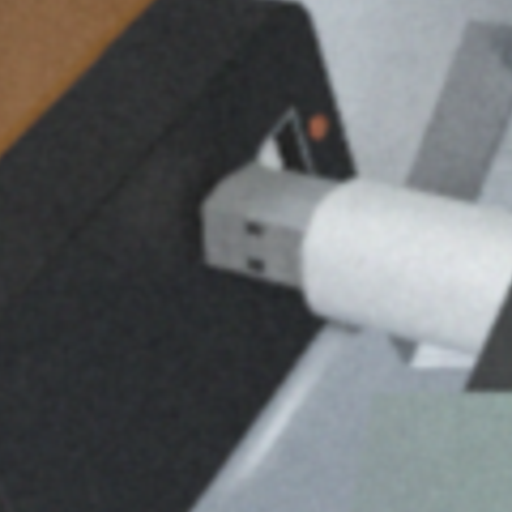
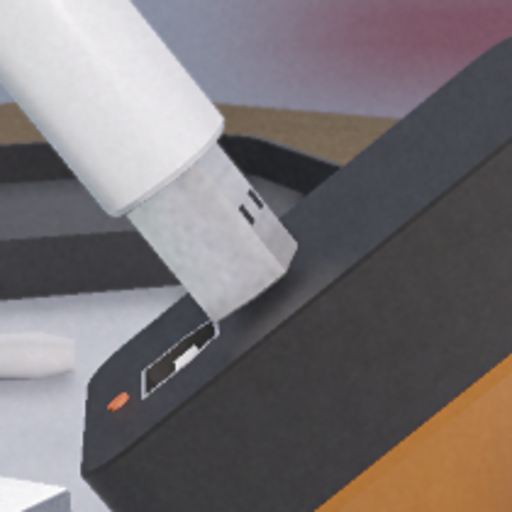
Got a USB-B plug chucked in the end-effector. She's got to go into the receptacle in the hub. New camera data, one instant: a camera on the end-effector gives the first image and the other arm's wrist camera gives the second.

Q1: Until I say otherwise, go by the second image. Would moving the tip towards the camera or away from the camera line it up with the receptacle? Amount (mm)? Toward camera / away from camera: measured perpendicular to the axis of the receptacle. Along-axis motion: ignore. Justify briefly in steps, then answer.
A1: The second image: tip at (260,283), receptacle at (179,355)
The first image: tip at (228,217), receptacle at (280,171)
Let g be the gap along the axis, d the offset away from the second image's camera, and s the offset to the right in the second image
s ≈ 9.0 mm
In the second image it looks 0.2 mm out along the axis: 0.98 g + 0.2 d - 0.01 s = 0.2
In the first image it looks 5.1 mm across the axis (down is positive): 0.58 d + 0.81 s = 5.1
Solving: g = 1.1 mm, d = -3.8 mm
Final answer: 3.8 mm away
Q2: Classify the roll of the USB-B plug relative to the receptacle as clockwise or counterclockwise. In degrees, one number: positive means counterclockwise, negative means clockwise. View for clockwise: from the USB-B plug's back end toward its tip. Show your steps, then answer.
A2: Across its tip, its midline runs from (226,305) to (294,260)
Matched to the receptacle, that would run from (225,310) to (294,255)
So it's rolled about 19° clockwise
Final answer: -19
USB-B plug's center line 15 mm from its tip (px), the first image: (366,251)
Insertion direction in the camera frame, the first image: [-0.90, -0.12, 0.42]
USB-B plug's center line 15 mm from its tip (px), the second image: (146,142)
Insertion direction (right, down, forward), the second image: [0.63, 0.76, 0.15]
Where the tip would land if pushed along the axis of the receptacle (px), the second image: (268,292)
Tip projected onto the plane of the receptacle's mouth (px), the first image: (218,215)
